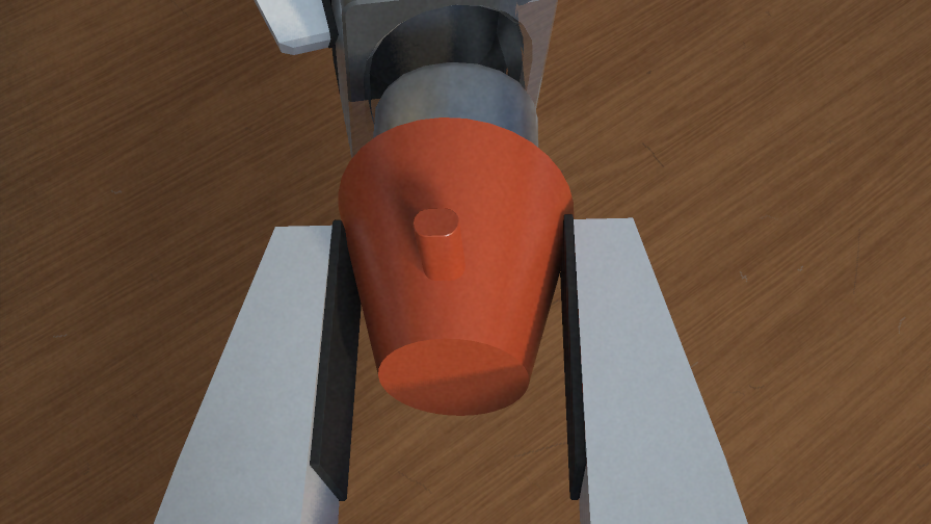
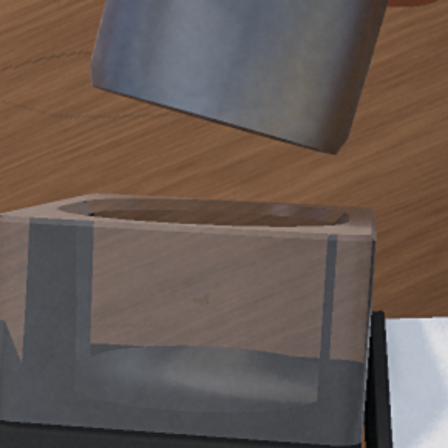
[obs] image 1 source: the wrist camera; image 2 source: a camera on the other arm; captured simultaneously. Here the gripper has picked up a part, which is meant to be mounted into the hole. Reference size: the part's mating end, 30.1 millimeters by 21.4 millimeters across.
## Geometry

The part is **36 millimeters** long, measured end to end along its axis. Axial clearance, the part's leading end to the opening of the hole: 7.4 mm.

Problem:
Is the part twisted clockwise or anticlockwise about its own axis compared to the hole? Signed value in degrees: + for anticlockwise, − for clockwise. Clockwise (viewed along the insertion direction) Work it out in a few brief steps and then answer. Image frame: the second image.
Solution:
Across its leading end, its midline runs from (95, 87) to (330, 154)
Matched to the hole, that would run from (97, 88) to (331, 154)
So it's rolled about 8° anticlockwise
So: 8
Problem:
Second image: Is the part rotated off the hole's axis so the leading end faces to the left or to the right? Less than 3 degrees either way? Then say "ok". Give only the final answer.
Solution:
left
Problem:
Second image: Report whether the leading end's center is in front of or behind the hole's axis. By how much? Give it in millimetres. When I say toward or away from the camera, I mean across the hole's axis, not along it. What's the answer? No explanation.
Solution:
in front, 0.1 mm
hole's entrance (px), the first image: (447, 91)
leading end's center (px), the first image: (458, 132)
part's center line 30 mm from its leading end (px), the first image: (455, 333)
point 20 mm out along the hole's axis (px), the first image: (479, 207)
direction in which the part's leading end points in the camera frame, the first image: [0.01, -0.88, 0.47]
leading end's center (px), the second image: (213, 120)
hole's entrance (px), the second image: (209, 210)
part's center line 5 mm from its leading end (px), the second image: (229, 61)
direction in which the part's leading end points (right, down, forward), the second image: [-0.27, 0.94, 0.19]
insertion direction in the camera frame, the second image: [-0.04, 0.98, 0.20]
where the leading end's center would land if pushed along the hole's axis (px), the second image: (209, 210)
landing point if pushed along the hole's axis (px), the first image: (447, 90)
